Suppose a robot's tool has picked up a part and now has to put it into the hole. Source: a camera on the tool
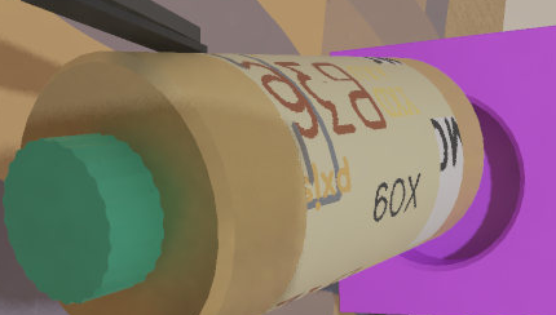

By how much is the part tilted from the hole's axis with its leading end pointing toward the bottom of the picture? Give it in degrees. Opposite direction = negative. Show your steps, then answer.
Leading end at x=399, y=152
50 mm back along its center line: x=309, y=171
If it were straight, that would be at x=333, y=148
The difference has a component of 22.8 px toward the bottom of the picture
At about 3.81 px/mm, that's 22.8 / 3.81 = 6.0 mm
Its rear end leans asin(6.0 / 50) = 7° that way, so its leading end points toward the top of the picture
Answer: -7
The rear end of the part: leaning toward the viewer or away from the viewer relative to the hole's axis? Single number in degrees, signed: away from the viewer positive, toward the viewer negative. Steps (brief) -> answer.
If it were straight, the part would be seen about 20° from end-on
It's seen about 29° from end-on
Its rear end leans 29 - 20 = 9° away from the viewer, so its leading end points toward the viewer
Answer: +9
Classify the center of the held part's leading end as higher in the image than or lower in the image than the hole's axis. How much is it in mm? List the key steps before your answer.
Leading end at x=399, y=152, hole at x=432, y=181
Gap along the axis ≈ 32.7 mm
Pushed straight in, it lands at x=429, y=154
Its miss has a component of 26.6 px toward the top of the picture
Scale that way ≈ 2.75 px/mm
Offset = 26.6 / 2.75 = 9.7 mm
Answer: higher, 9.7 mm
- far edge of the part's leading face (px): x=327, y=151
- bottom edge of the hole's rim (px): x=430, y=265
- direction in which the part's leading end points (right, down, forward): [0.53, -0.20, 0.82]
